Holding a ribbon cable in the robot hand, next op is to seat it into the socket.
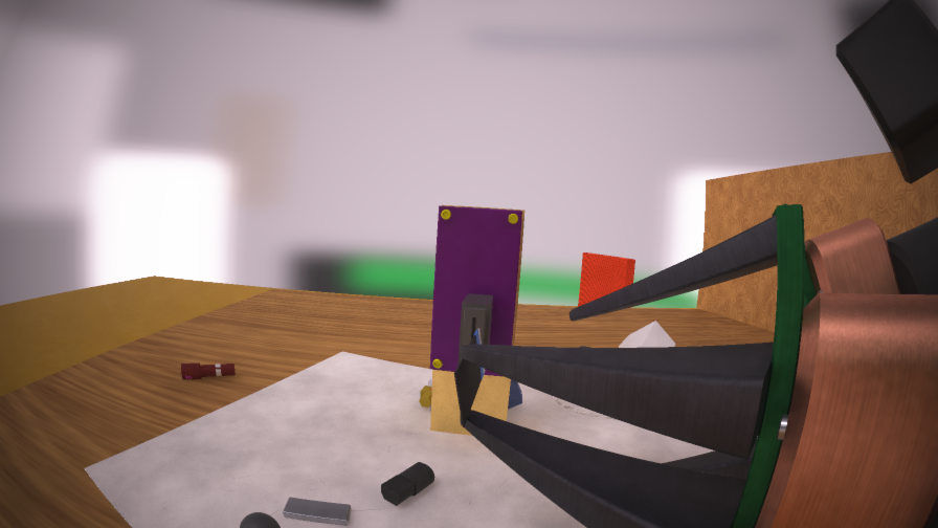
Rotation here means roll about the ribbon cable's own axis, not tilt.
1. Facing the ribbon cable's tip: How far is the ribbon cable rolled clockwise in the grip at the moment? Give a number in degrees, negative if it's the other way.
6
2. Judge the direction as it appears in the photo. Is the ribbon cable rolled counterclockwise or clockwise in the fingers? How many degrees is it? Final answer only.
Counterclockwise, 6°
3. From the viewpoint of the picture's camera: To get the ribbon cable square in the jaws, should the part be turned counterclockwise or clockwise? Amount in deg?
Clockwise, 6°
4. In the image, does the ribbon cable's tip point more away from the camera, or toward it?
Away
